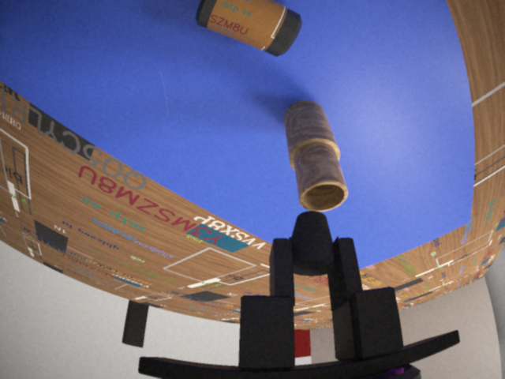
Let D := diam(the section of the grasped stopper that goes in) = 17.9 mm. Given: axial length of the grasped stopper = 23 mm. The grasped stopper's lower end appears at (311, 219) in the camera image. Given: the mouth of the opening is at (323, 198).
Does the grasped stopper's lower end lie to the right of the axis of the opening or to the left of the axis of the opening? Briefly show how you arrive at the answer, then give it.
Leading end at (311, 219), opening at (323, 198)
Gap along the axis ≈ 4.3 mm
Pushed straight in, it lands at (310, 211)
Its miss has a component of 15.4 px left
Scale that way ≈ 2.27 px/mm
Offset = 15.4 / 2.27 = 6.8 mm
=> Left
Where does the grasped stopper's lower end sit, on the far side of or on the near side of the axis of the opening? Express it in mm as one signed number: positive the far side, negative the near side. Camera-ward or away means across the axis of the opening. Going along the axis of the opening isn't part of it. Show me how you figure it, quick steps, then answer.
Leading end at (311, 219), opening at (323, 198)
Gap along the axis ≈ 4.3 mm
Pushed straight in, it lands at (310, 211)
Its miss has a component of 10.2 px to the far side
Scale that way ≈ 1.29 px/mm
Offset = 10.2 / 1.29 = 7.9 mm
=> 7.9
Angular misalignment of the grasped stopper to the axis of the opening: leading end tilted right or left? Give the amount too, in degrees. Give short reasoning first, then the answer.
Leading end at (311, 219)
20 mm back along its center line: (310, 261)
If it were straight, that would be at (317, 261)
The difference has a component of 6.2 px left
At about 2.5 px/mm, that's 6.2 / 2.5 = 2.5 mm
Its rear end leans asin(2.5 / 20) = 7° that way, so its leading end points right
=> 7° right
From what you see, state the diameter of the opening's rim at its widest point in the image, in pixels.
42
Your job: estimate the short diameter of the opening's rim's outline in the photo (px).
25
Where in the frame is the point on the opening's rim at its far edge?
(325, 209)
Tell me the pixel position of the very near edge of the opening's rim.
(321, 184)
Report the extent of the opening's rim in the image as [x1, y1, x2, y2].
[302, 184, 344, 210]
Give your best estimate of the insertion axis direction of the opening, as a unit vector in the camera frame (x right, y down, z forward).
[0.02, -0.77, 0.63]
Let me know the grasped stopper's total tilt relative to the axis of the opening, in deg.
7
